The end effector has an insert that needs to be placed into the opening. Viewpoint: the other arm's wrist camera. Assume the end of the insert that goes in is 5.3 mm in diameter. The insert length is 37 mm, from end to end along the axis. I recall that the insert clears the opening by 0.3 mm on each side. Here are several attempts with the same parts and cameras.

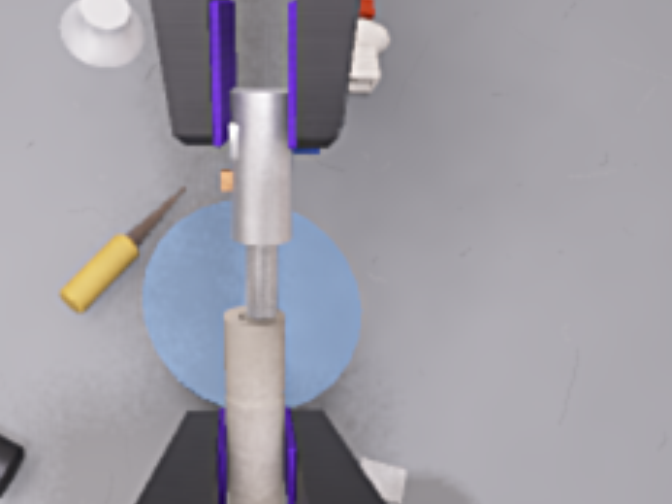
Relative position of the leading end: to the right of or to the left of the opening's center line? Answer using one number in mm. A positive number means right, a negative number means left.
1
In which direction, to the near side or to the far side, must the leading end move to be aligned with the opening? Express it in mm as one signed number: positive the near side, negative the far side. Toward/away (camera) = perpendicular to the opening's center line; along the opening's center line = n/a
-7
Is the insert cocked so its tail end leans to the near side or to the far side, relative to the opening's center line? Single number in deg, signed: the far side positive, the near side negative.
2
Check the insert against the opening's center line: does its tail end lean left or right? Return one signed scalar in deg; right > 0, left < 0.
0
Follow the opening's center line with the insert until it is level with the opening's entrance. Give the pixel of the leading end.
(261, 330)

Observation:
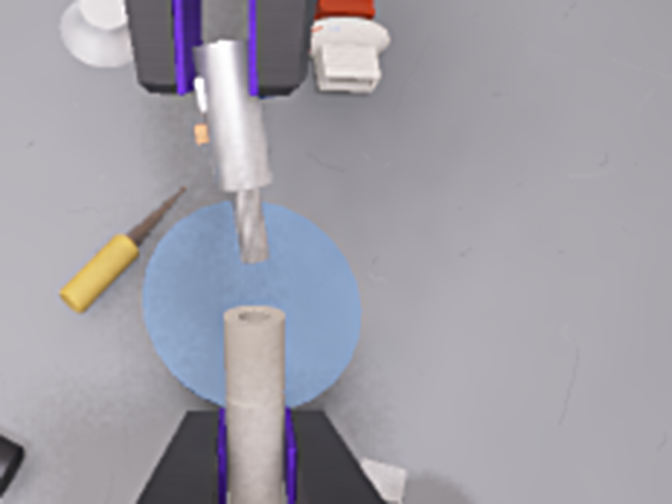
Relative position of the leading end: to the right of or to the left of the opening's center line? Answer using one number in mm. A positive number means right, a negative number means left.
0
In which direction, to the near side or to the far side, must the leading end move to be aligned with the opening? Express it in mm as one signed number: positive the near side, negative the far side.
2
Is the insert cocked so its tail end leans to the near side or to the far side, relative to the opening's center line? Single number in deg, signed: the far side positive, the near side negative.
4
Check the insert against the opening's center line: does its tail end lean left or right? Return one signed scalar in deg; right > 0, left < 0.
-8
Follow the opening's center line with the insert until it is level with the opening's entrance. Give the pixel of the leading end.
(256, 312)

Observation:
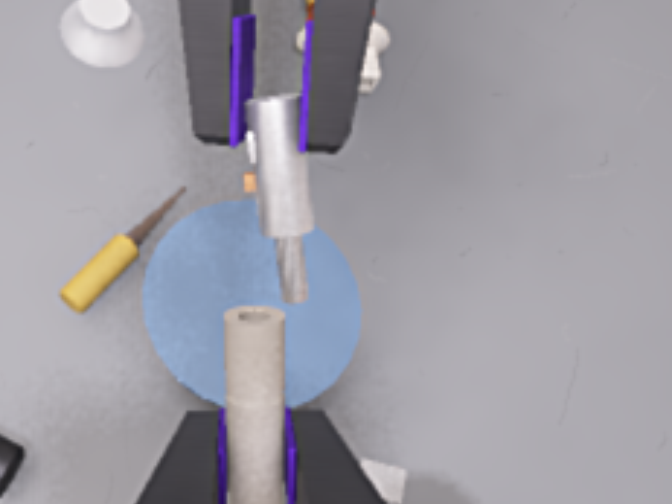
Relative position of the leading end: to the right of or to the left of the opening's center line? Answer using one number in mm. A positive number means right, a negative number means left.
8
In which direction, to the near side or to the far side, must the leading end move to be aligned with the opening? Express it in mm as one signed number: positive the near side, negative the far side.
8
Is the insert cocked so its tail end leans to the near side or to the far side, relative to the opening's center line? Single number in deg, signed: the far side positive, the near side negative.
2
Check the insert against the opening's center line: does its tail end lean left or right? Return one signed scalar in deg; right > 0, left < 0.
-7
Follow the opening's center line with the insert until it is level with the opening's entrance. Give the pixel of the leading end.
(295, 301)

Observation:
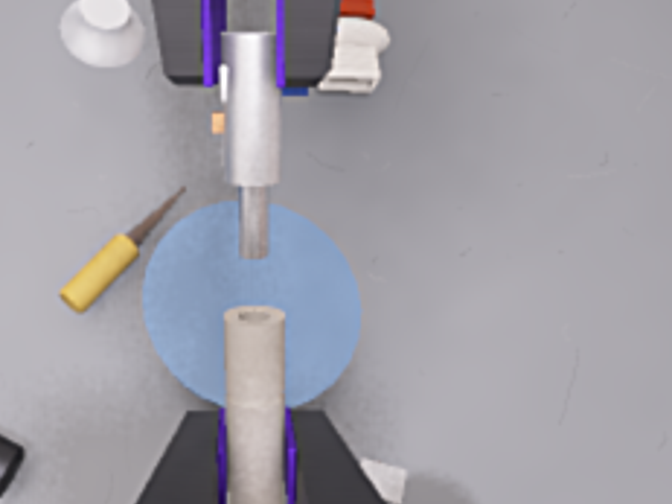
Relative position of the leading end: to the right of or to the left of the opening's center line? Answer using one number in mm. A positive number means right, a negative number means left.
0
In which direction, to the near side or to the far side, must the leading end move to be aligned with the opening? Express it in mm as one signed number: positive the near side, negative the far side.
0
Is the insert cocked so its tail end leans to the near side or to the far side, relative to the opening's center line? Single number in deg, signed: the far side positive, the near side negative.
0
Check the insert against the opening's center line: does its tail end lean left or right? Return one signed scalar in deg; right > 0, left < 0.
0
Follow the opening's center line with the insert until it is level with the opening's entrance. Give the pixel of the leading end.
(254, 315)

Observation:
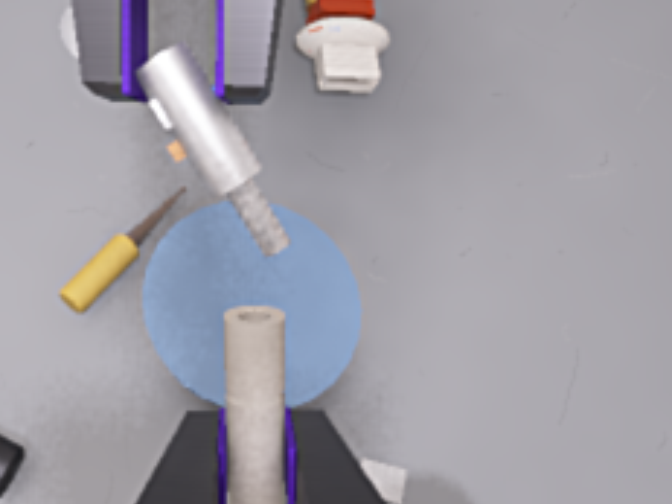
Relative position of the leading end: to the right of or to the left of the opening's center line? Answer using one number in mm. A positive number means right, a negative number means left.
4
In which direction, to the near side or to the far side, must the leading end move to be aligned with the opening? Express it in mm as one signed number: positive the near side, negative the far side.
-2
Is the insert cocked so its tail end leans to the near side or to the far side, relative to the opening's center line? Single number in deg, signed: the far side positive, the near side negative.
4
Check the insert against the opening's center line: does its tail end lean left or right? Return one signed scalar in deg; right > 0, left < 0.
-31
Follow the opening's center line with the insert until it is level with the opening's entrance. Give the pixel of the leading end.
(277, 319)
